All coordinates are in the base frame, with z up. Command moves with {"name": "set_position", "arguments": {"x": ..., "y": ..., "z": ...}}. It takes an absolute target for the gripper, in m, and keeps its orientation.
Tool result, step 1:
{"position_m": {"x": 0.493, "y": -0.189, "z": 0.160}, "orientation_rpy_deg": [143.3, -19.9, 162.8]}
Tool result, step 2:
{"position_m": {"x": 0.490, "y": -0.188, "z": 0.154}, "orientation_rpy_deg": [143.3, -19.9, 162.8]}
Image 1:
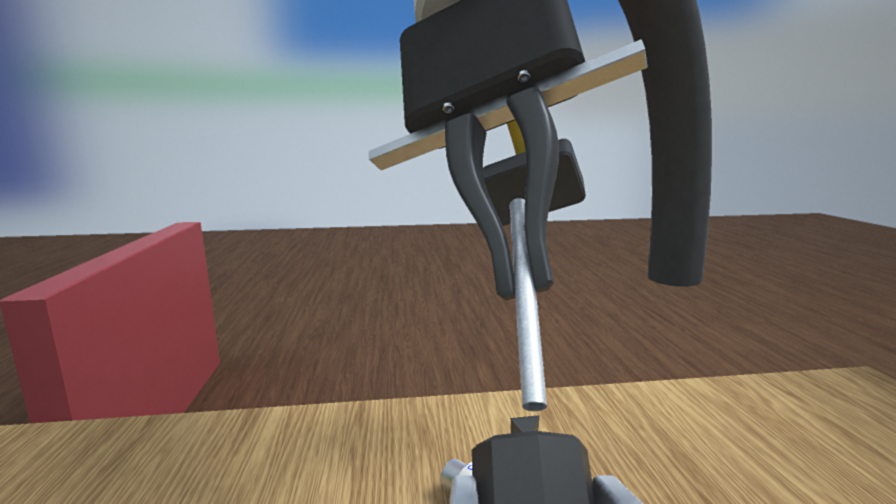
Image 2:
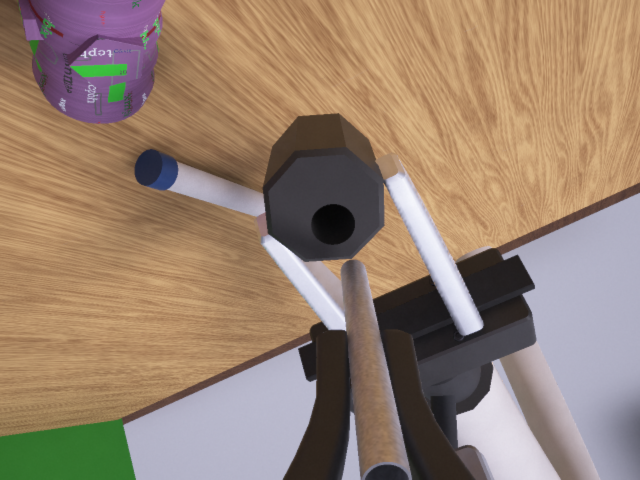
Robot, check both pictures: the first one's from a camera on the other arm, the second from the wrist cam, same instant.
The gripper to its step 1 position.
{"name": "set_position", "arguments": {"x": 0.493, "y": -0.189, "z": 0.160}}
